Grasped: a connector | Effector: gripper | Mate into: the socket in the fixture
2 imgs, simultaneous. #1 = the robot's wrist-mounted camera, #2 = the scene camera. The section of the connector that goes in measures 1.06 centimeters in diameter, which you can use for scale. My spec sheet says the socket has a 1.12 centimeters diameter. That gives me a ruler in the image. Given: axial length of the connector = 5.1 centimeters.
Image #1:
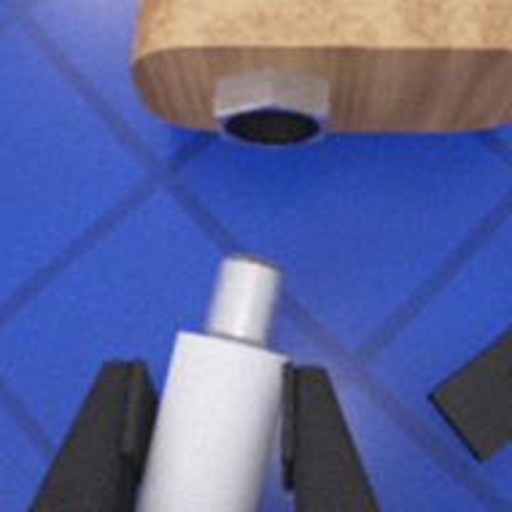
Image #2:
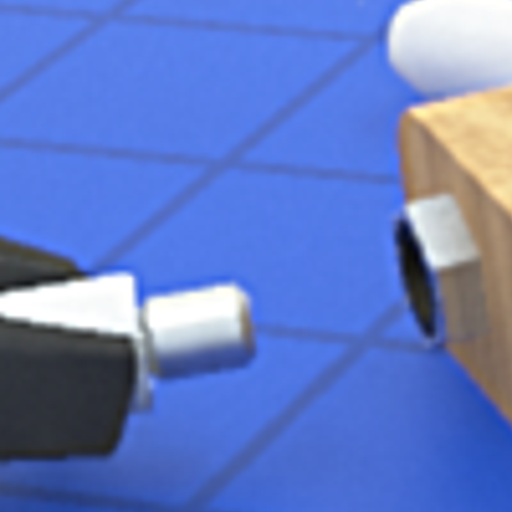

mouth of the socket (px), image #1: (272, 128)
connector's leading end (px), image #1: (255, 260)
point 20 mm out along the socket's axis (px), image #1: (269, 248)
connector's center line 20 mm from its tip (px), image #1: (225, 385)
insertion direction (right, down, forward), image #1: [0.01, -0.91, 0.43]
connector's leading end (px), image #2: (252, 324)
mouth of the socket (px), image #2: (416, 279)
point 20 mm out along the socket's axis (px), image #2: (267, 316)
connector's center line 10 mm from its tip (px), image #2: (173, 337)
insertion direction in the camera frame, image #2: [0.91, -0.27, 0.31]
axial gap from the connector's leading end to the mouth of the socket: 21.6 mm
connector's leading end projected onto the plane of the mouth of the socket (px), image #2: (412, 283)
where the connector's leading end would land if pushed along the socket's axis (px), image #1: (258, 131)

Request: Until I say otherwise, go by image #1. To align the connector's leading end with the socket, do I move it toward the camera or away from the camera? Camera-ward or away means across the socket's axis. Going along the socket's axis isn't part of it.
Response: toward

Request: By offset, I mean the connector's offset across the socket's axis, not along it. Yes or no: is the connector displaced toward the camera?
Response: No

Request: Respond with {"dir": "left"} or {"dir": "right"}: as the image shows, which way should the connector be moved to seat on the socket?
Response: {"dir": "right"}

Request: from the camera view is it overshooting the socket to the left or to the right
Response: to the left

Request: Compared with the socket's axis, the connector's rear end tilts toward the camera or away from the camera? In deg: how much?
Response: 1.1° away

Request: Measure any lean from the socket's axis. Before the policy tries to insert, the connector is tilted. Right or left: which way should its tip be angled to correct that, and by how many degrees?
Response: Left, 11.7 degrees

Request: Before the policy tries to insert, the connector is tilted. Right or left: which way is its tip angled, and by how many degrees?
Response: Right, 11.7 degrees

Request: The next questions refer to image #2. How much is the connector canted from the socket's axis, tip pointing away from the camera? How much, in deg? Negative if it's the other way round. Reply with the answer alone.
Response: -10.9

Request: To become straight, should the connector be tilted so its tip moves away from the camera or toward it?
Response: It should be tilted so its tip moves away from the camera.
